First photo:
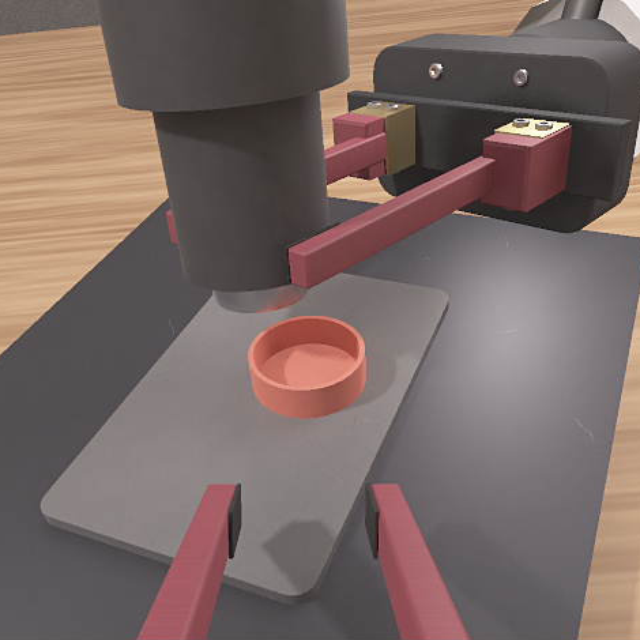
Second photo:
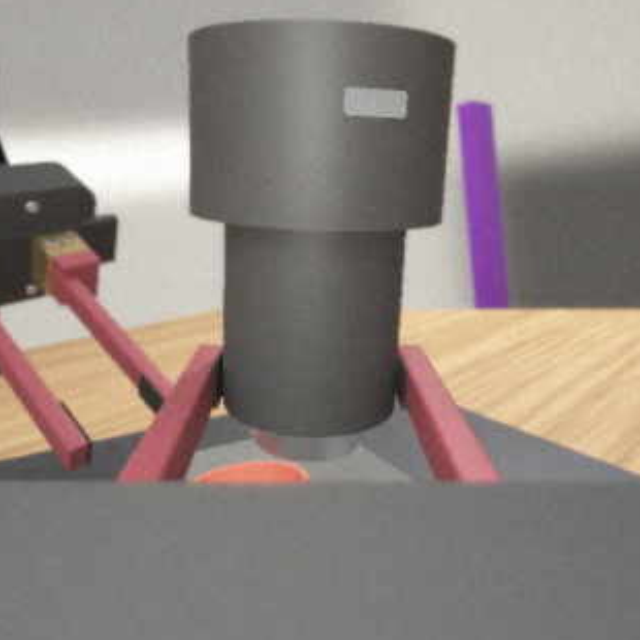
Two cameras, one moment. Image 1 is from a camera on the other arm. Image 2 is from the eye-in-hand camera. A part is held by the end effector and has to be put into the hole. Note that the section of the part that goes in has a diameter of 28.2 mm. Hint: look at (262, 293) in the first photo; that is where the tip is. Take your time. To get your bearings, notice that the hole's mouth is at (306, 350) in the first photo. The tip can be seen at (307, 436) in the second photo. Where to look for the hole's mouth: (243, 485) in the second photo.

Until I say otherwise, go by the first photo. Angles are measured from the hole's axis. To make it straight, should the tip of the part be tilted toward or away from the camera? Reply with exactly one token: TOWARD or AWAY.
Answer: AWAY

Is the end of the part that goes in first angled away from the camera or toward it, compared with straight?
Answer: toward

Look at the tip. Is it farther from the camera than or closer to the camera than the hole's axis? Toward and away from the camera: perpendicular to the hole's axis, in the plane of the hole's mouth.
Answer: farther

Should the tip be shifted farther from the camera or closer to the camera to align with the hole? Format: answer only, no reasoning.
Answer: closer

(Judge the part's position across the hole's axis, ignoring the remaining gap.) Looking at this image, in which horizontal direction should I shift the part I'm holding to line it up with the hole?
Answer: To the right.

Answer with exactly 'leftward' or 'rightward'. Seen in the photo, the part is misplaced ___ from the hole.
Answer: leftward
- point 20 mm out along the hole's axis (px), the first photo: (300, 292)
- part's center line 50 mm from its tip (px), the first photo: (237, 109)
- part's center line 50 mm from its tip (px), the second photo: (314, 238)
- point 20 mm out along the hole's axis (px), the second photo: (233, 409)
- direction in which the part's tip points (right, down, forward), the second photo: [-0.04, 0.98, 0.22]
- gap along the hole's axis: 11.6 mm
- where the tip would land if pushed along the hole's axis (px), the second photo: (312, 480)
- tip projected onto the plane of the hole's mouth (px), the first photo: (266, 325)

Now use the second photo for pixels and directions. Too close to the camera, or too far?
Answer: Too close.

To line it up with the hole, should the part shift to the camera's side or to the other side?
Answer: the other side

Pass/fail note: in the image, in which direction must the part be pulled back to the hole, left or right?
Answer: Left

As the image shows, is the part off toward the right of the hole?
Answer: Yes

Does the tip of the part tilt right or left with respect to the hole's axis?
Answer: left
